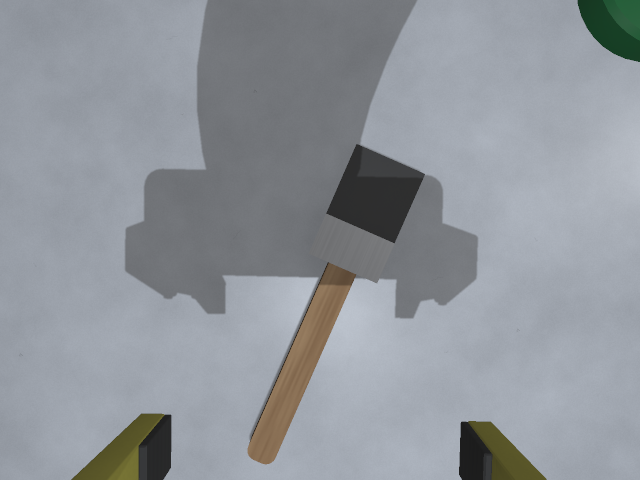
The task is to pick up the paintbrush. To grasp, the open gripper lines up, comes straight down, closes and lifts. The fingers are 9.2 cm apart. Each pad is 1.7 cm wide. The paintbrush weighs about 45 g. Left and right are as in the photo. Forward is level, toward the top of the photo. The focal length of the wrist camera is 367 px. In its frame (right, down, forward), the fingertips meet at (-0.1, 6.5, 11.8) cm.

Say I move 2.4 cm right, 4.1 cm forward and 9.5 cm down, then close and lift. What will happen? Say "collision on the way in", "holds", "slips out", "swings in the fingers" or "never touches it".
never touches it
